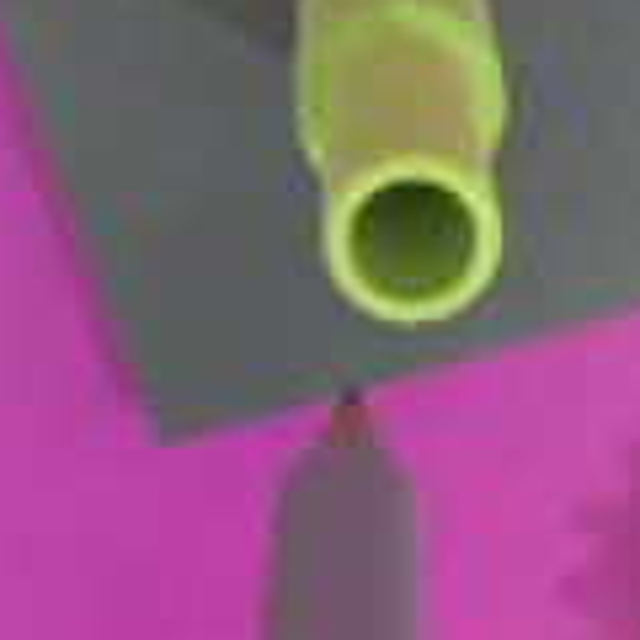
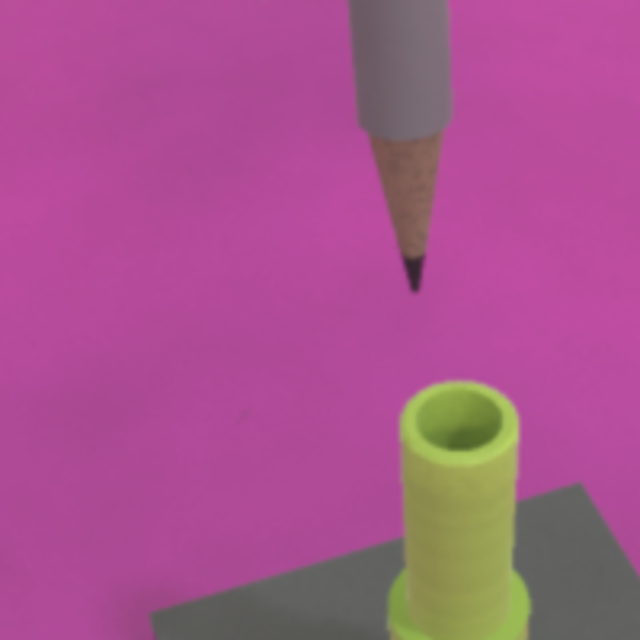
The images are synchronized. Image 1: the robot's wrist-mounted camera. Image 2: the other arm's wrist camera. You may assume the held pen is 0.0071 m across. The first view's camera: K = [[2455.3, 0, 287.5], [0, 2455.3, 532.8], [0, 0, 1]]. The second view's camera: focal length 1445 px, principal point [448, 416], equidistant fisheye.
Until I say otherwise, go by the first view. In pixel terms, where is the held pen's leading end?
[351, 396]
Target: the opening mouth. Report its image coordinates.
[412, 241]
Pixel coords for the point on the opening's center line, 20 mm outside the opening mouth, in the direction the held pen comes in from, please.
[423, 372]
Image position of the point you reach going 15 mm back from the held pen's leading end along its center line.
[346, 501]
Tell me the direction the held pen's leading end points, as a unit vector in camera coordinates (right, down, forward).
[0.04, -0.39, 0.92]
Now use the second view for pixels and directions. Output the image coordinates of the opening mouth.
[459, 419]
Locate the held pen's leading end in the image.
[415, 290]
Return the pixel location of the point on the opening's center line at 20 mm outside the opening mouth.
[459, 245]
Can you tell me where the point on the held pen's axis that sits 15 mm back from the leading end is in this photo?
[405, 129]
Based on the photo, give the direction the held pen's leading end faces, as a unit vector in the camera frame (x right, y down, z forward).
[0.03, 0.75, 0.67]
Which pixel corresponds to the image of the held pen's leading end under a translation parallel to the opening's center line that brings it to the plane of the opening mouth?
[419, 441]
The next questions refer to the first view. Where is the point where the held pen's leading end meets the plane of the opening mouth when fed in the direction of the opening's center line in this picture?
[349, 279]
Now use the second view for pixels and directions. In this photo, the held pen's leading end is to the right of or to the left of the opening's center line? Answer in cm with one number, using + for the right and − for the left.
-0.36
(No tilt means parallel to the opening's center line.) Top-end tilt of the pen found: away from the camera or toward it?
The top end is tilted 4° away from the camera.
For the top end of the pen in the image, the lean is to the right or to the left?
left
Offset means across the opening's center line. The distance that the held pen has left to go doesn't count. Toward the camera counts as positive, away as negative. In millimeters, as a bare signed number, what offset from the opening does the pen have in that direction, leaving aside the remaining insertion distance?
2.7
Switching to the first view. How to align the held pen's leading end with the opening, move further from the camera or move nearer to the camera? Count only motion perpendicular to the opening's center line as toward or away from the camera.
nearer
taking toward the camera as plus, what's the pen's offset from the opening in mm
-2.2 mm
